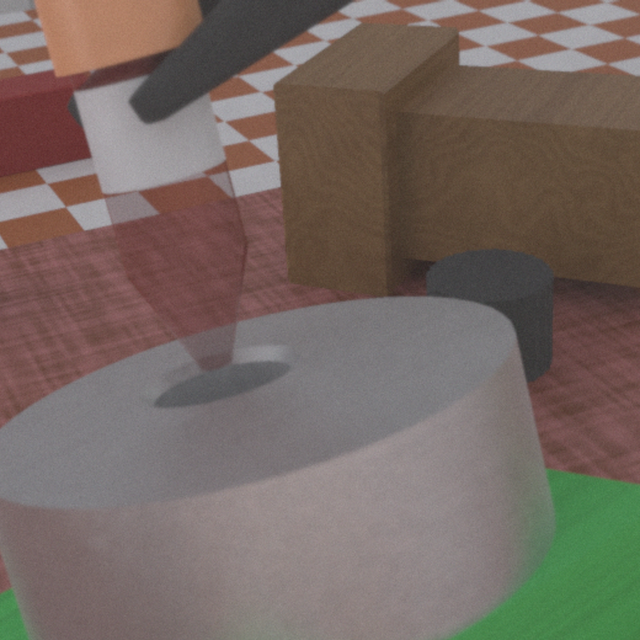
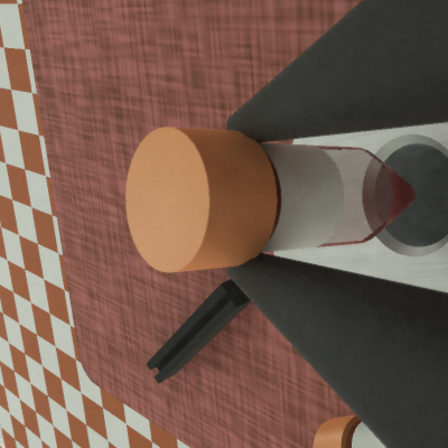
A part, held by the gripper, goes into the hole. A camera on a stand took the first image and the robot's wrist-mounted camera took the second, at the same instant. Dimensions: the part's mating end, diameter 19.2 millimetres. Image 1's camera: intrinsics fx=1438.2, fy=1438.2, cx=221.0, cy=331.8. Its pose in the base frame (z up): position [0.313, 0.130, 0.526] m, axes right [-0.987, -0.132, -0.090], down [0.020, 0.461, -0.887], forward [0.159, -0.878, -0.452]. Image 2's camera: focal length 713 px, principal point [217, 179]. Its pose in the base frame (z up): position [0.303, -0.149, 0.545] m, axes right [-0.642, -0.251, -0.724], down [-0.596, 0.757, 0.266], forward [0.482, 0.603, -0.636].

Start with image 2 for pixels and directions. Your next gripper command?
It's lined up and straight, so push it straight in.
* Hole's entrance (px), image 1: [219, 375]
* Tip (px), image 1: [216, 365]
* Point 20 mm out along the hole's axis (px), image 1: [186, 253]
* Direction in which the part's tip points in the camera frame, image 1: [0.25, 0.94, 0.24]
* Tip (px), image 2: [405, 194]
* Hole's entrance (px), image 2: [410, 195]
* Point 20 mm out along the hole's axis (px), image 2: [349, 196]
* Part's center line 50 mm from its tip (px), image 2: [226, 198]
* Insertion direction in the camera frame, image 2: [0.78, 0.00, 0.63]
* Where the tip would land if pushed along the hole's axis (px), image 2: [410, 194]
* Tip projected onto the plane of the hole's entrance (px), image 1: [219, 374]
